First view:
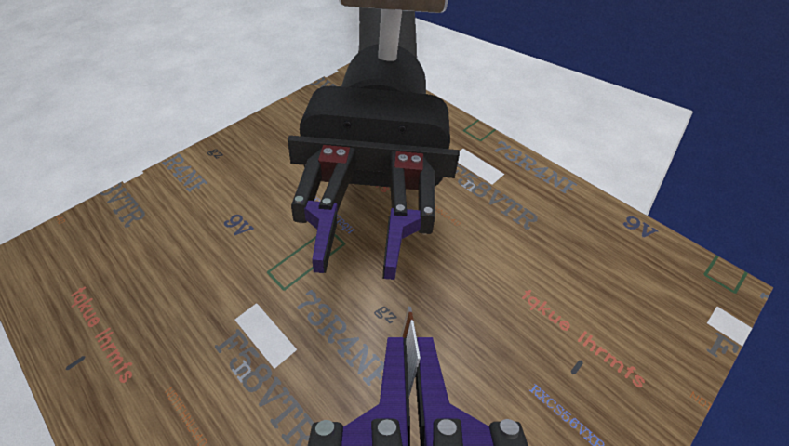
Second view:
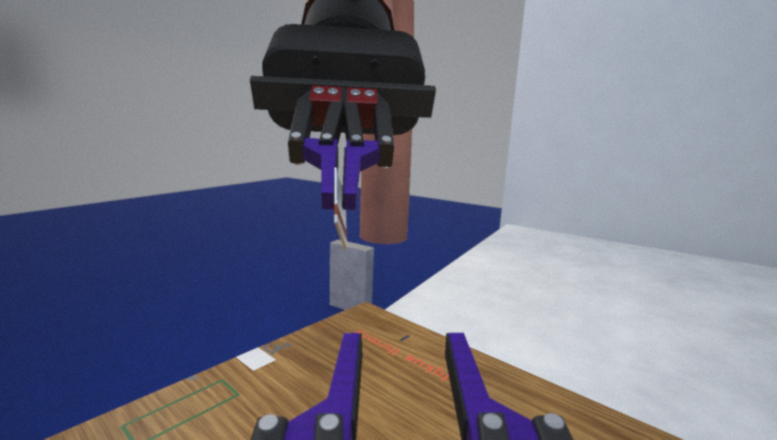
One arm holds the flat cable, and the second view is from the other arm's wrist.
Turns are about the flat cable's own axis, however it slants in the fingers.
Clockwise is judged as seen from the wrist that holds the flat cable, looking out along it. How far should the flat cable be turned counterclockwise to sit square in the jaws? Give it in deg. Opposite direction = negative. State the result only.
+13
